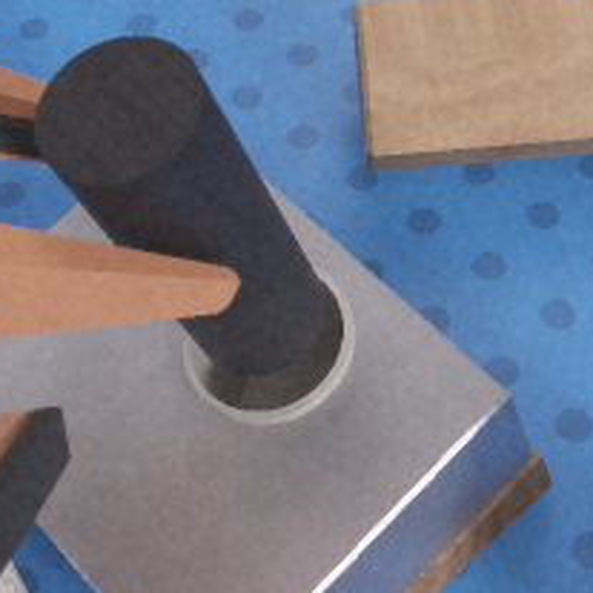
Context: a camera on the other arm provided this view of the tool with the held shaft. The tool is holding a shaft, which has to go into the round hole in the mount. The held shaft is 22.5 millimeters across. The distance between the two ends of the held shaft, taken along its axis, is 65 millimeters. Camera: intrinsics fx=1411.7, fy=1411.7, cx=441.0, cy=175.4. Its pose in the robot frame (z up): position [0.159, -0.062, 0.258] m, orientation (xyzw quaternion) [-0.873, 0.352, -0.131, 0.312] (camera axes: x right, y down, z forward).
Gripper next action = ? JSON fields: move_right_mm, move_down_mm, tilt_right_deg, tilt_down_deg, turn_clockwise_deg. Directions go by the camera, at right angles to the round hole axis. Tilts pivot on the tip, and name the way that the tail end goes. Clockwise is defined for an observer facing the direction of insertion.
{"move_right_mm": -1.3, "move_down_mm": 0.6, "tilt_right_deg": 0, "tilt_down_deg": 0, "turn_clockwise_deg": 0}
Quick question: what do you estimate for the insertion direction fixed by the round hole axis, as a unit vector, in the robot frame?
[0.25, 0.00, -0.97]
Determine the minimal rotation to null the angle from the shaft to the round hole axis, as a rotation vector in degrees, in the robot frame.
[0, 0, 0]
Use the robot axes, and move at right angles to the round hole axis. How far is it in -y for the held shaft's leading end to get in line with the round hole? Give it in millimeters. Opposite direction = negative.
-0.5
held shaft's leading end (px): (260,313)
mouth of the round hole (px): (266,336)
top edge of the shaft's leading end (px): (264,252)
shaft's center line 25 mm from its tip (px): (214,246)
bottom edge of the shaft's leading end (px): (256,376)
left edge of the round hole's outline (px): (191,341)
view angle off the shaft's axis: 29.2°
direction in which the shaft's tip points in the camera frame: [0.17, 0.48, 0.86]
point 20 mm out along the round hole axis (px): (232,287)
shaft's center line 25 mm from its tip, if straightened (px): (214,246)
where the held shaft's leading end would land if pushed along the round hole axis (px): (274,332)
